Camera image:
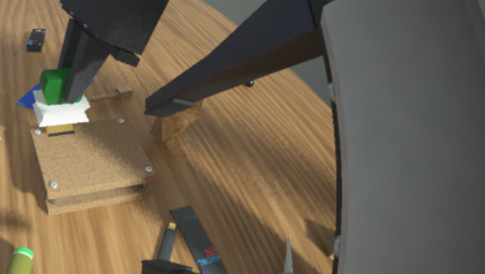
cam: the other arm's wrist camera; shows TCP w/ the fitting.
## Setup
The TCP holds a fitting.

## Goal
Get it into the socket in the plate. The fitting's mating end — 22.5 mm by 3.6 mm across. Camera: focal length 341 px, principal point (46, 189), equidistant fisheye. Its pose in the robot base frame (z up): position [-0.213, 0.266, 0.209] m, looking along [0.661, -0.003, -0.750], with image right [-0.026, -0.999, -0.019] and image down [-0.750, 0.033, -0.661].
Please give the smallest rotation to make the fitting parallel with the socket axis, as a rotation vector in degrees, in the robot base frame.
[-2, 1, 0]

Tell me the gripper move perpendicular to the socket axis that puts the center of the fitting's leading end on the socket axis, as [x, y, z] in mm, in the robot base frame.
[0.5, -2.0, 0.0]

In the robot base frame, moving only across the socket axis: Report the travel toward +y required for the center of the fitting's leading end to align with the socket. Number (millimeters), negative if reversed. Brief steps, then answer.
Move to the right ≈ 2.0 mm, along [-0.06, -1.00, 0.00]
Move further from the camera ≈ 0.6 mm, along [1.00, -0.06, 0.00]
y: 2.0 × -1.0 + 0.6 × -0.06 = -2.0 mm
=> -2.0

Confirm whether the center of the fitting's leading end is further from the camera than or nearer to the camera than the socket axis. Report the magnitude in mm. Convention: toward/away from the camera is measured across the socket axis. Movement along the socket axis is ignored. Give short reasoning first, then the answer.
Lower end at (59, 130), socket at (61, 133)
Gap along the axis ≈ 3.7 mm
Pushed straight in, it lands at (59, 134)
Its miss has a component of 0.5 px nearer to the camera
Scale that way ≈ 0.75 px/mm
Offset = 0.5 / 0.75 = 0.7 mm
=> Nearer, 0.7 mm

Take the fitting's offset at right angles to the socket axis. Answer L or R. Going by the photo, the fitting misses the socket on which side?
L

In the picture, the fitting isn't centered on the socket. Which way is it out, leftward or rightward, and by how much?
Leftward, 2.0 mm

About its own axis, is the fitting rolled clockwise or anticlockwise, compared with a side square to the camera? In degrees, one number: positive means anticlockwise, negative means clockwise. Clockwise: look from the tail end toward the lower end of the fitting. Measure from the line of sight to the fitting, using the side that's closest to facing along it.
15

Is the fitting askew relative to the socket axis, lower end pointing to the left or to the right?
Left

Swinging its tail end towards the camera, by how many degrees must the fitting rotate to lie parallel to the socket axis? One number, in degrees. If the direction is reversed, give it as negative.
-1

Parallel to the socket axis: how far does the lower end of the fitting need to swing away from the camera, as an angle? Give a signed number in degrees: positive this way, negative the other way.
-1

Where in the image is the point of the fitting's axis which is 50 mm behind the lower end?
(61, 79)

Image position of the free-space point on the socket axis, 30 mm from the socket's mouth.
(61, 104)

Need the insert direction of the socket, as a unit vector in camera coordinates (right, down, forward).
[0.02, 0.66, 0.75]

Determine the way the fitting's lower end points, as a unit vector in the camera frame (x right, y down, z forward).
[-0.01, 0.65, 0.76]

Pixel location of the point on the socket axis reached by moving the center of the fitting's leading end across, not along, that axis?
(61, 130)
